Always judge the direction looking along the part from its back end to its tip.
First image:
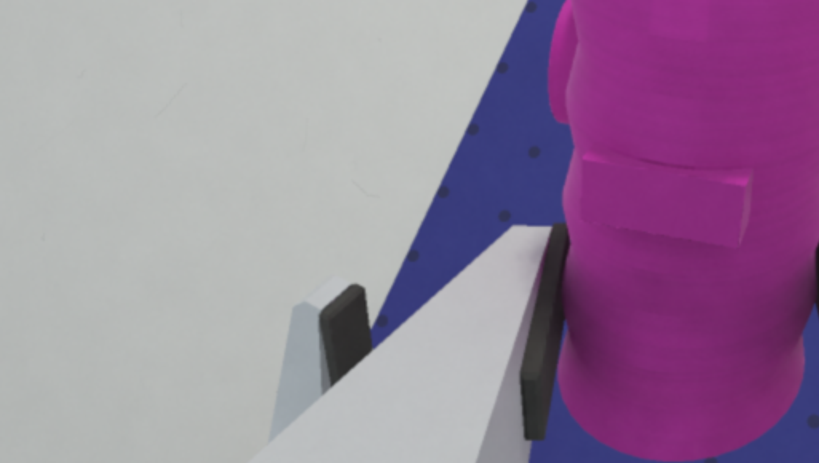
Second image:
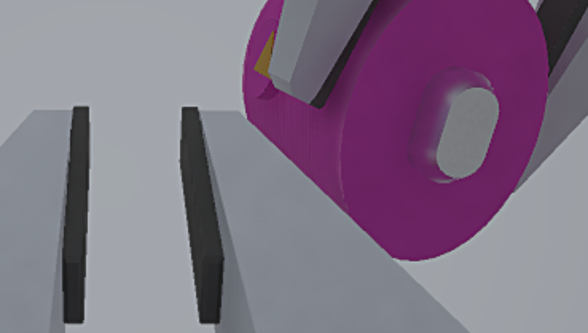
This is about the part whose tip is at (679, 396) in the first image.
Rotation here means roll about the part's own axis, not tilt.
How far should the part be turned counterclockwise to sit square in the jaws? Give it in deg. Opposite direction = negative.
13
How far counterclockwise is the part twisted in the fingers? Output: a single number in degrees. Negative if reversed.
-13
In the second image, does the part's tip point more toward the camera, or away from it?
Toward
